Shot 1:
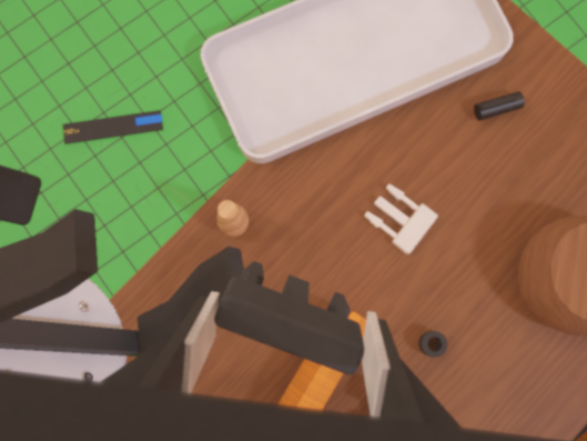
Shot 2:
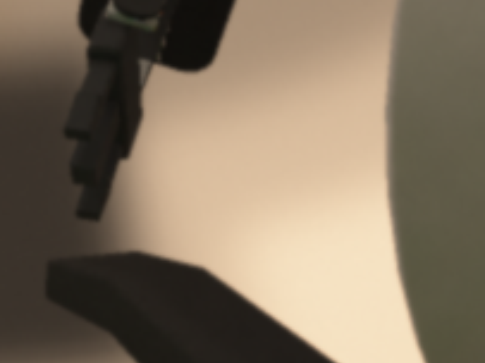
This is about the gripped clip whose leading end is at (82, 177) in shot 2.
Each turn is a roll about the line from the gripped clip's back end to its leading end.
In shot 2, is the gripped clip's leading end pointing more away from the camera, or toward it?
Toward

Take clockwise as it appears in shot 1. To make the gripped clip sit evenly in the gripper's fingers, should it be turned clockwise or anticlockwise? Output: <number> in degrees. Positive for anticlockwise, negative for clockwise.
14

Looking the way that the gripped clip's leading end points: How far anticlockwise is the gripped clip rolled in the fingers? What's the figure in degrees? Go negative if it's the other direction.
-14

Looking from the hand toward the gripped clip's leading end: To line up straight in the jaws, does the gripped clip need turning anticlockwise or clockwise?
Anticlockwise

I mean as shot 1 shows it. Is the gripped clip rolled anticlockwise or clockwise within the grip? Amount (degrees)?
Clockwise, 14°
